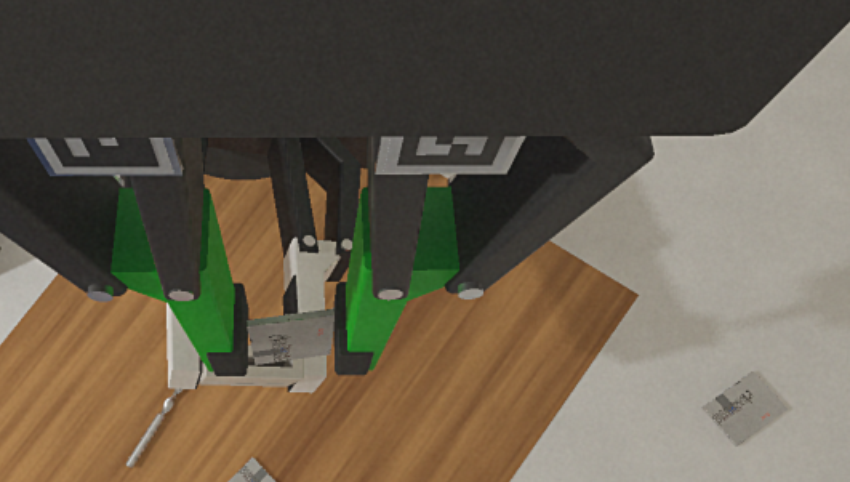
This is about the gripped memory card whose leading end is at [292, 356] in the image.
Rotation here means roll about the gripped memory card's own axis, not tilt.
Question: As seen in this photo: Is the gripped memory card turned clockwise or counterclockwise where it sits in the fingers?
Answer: Counterclockwise
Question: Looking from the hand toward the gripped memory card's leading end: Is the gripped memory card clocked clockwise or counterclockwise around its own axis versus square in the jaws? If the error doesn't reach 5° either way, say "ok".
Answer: Counterclockwise
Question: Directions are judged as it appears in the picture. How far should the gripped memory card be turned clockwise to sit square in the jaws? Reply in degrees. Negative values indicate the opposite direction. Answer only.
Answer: 8
